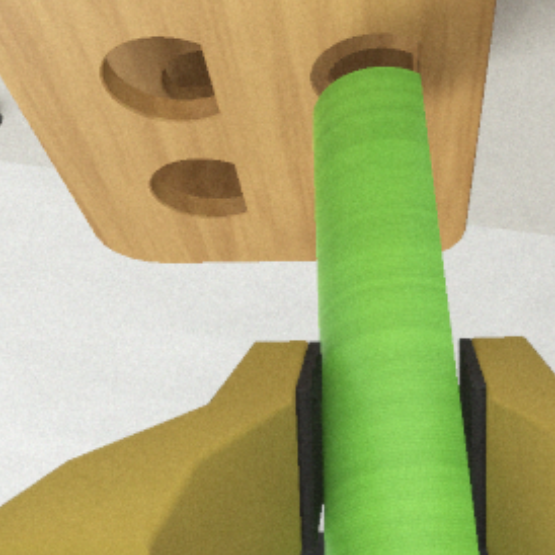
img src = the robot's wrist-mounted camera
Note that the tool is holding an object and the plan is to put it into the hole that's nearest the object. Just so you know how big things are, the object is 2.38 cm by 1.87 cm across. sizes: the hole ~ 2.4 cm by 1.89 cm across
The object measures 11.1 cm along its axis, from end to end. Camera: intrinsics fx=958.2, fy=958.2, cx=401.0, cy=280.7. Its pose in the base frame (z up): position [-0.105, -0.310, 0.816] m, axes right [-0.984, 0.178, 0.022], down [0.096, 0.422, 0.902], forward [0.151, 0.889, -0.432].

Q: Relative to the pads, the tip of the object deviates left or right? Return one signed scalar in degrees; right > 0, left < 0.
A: -3
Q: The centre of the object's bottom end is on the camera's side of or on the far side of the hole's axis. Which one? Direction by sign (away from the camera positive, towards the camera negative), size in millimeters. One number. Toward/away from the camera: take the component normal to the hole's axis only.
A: 0.0
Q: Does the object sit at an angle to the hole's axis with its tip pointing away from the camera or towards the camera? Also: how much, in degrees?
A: Away, 9°
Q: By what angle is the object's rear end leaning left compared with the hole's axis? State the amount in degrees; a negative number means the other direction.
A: -3
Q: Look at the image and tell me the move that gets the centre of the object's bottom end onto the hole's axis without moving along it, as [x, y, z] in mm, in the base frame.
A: [0.0, 0.0, 0.0]
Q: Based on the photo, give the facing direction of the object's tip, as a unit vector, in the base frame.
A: [0.08, 0.15, -0.99]
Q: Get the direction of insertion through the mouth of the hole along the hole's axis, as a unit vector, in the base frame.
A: [0.00, 0.00, -1.00]
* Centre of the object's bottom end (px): (380, 118)
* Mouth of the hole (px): (380, 79)
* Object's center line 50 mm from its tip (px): (402, 367)
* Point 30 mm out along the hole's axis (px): (382, 227)
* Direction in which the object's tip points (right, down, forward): [-0.07, -0.82, 0.57]
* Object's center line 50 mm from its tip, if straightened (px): (385, 390)
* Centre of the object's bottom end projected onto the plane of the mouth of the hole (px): (380, 79)
